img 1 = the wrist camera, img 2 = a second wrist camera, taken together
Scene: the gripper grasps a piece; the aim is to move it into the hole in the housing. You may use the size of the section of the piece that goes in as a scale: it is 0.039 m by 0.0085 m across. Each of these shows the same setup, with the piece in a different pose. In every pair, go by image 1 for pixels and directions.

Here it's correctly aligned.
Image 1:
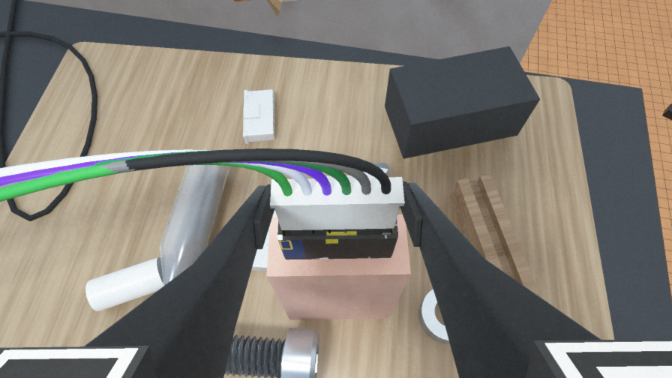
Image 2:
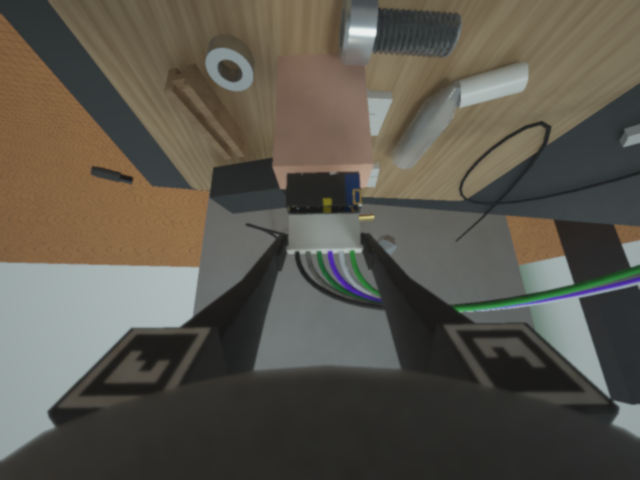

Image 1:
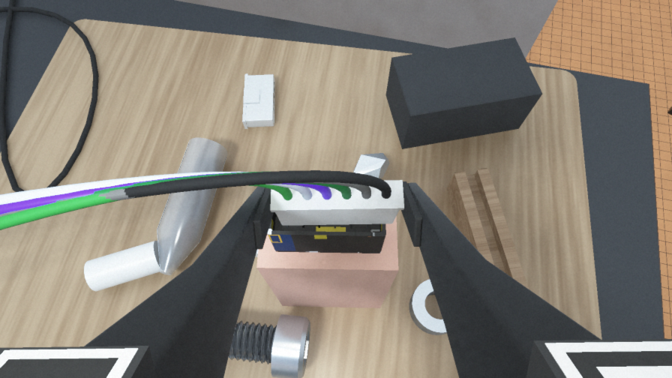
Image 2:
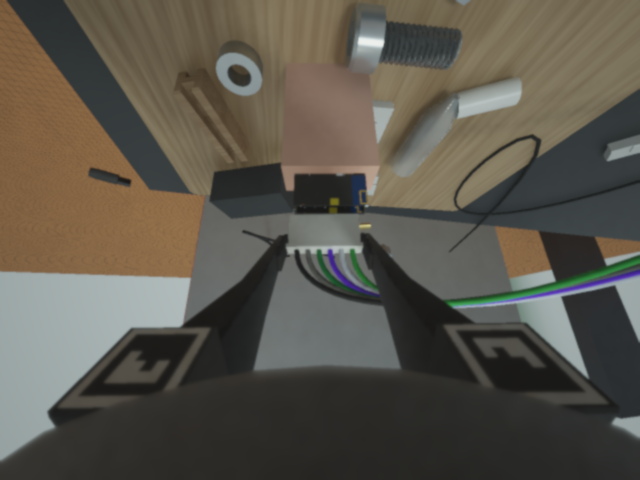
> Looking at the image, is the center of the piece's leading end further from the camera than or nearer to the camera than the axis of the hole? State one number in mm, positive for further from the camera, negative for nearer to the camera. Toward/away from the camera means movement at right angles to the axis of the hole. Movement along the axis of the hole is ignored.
0

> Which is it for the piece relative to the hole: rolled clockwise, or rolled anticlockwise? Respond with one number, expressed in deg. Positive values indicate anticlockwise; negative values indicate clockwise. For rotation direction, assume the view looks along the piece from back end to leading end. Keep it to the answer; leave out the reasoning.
2

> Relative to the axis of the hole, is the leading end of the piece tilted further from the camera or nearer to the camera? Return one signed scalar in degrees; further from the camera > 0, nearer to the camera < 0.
7

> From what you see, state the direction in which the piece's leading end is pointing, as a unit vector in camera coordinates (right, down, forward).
[0.02, 0.31, 0.95]

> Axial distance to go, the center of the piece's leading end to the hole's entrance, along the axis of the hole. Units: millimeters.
5 mm

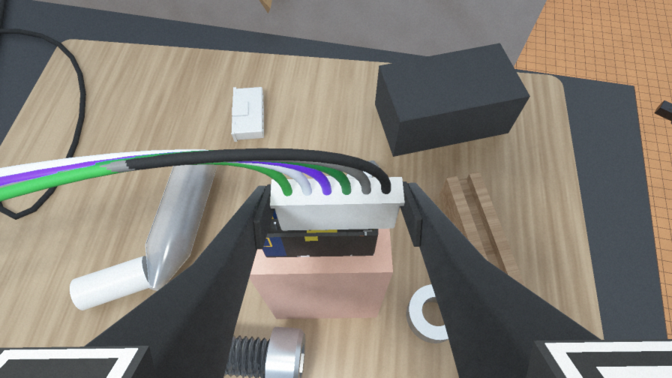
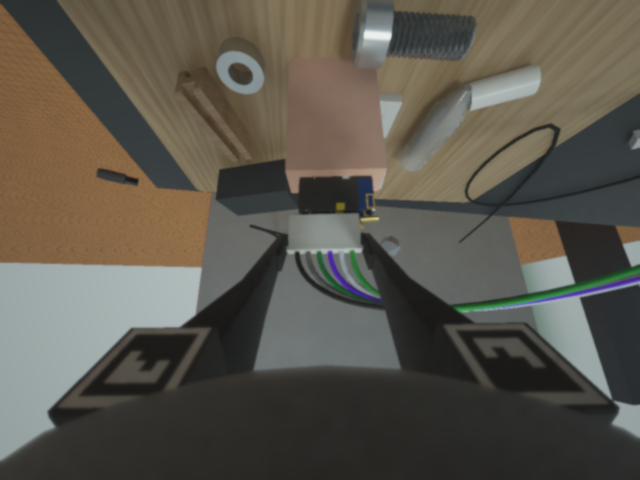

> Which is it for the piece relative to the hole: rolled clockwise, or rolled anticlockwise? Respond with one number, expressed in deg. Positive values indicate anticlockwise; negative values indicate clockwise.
0

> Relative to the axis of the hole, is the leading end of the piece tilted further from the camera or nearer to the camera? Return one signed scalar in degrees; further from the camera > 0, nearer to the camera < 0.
0

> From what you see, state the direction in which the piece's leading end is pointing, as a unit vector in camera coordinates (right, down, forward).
[0.03, 0.46, 0.89]

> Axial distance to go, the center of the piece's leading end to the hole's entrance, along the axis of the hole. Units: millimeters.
1 mm
